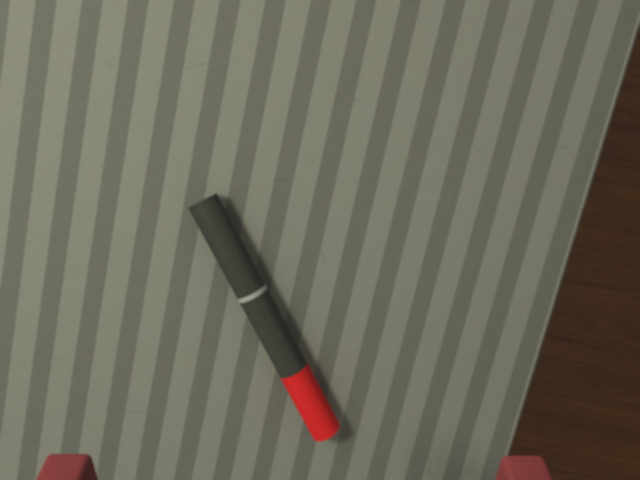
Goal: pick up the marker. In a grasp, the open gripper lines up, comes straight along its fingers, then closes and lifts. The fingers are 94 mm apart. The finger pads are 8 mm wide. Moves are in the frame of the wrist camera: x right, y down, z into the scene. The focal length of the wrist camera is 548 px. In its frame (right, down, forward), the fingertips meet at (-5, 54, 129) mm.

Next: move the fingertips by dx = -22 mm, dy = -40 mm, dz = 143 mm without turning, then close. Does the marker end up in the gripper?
No.

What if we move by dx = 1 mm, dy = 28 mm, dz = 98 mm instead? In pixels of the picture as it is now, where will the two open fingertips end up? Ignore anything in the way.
(195, 437) and (422, 438)

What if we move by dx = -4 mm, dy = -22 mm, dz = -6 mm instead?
(66, 379) and (488, 383)

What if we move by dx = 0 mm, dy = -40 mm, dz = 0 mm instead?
(96, 296) and (496, 302)

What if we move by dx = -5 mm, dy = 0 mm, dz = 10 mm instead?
(90, 452) and (463, 454)

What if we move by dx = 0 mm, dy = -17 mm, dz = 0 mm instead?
(97, 397) and (498, 399)
